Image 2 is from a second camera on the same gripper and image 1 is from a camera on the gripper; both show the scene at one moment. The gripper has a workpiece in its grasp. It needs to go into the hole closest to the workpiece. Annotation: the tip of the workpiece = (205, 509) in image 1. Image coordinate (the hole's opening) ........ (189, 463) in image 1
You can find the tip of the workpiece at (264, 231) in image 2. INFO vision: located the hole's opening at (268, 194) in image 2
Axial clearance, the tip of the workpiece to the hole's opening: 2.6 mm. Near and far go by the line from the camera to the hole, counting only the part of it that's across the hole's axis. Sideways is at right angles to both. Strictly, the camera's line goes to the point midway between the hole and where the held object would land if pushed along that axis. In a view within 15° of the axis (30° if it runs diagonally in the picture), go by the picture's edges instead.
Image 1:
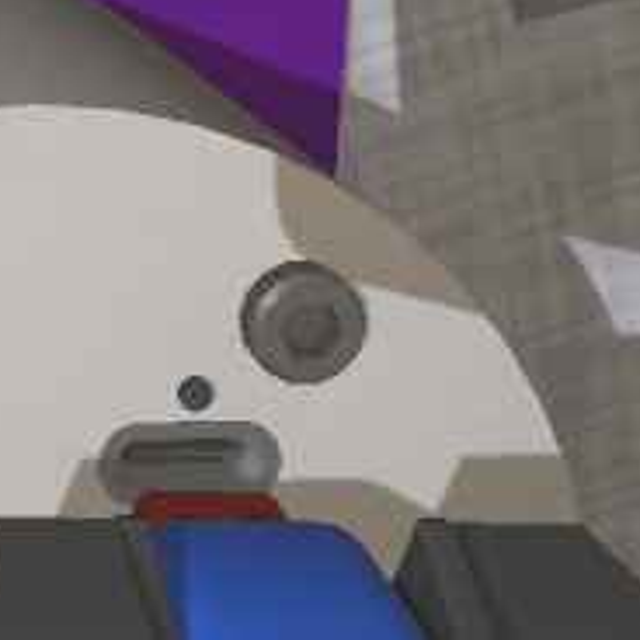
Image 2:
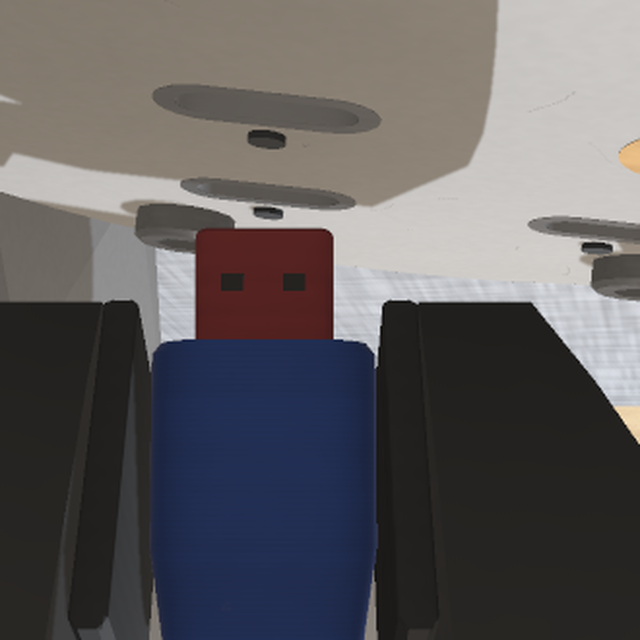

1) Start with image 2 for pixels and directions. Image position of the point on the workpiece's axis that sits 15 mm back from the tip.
(263, 481)

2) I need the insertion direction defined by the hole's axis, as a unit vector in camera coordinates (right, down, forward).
[0.10, -0.99, 0.08]

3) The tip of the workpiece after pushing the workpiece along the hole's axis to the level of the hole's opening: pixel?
(268, 188)

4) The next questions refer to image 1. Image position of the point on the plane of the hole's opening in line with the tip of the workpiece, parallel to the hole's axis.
(187, 486)

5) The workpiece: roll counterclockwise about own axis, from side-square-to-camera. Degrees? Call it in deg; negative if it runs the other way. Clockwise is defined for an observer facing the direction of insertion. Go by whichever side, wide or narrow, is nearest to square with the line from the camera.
-30

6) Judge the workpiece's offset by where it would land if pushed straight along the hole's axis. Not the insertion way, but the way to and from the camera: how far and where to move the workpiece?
1.0 mm closer to the camera

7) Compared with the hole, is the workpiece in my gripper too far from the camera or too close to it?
It's too far from the camera.

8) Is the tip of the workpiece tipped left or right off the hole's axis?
right

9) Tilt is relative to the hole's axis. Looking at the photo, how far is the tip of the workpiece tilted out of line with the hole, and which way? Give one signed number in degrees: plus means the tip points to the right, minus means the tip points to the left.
5°
